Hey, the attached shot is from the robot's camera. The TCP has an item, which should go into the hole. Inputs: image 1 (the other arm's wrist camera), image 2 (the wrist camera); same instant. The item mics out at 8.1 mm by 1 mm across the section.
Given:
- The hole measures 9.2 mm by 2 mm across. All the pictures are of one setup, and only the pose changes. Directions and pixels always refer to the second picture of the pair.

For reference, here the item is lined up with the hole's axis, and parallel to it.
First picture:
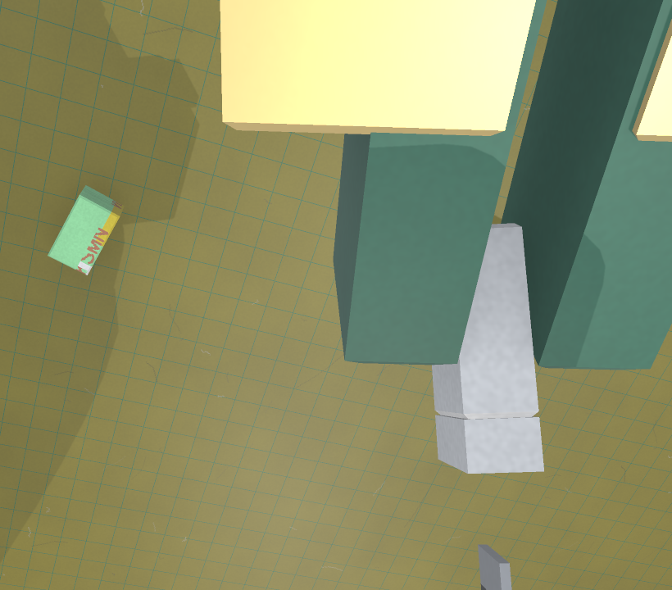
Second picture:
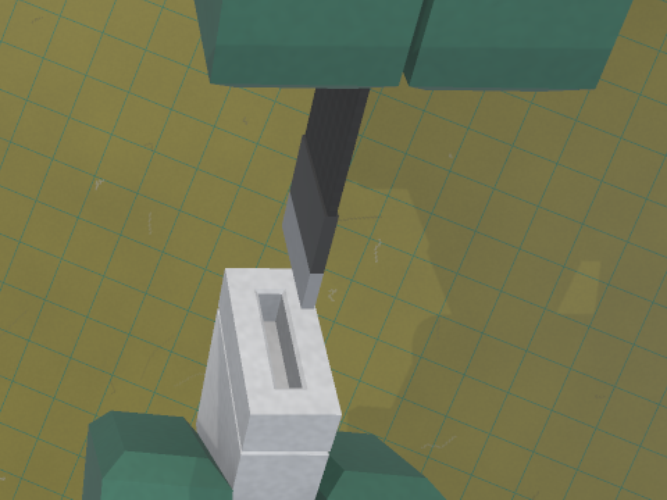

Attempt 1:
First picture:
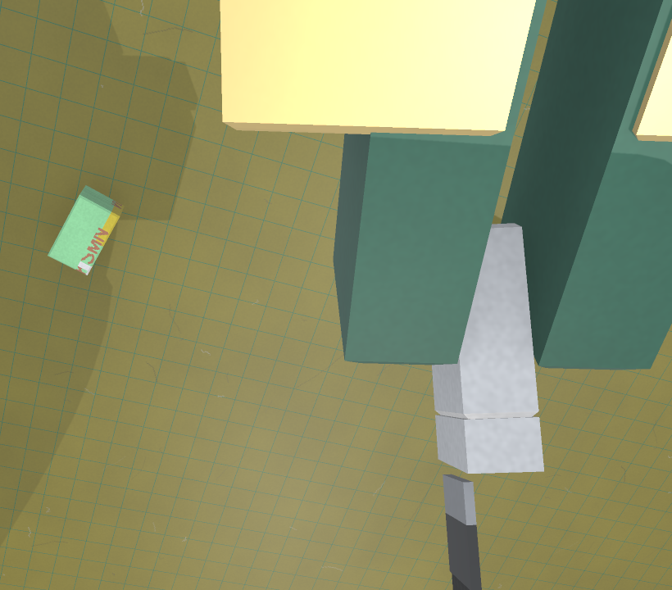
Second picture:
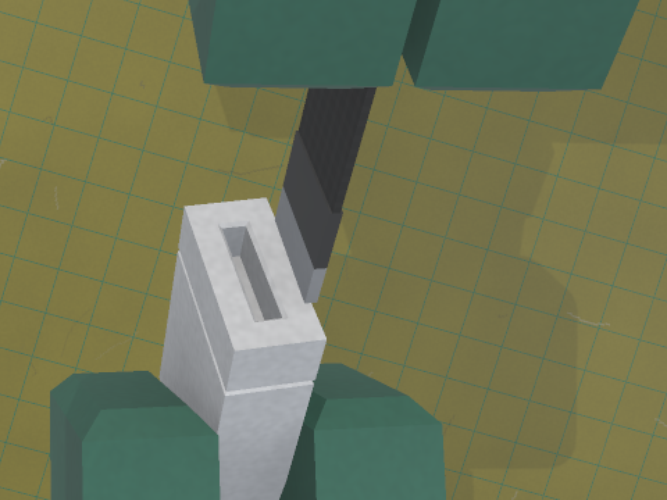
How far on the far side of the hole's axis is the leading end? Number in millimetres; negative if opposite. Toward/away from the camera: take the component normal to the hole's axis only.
+1.0
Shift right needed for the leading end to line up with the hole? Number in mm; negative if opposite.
-3.1
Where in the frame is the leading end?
(295, 259)
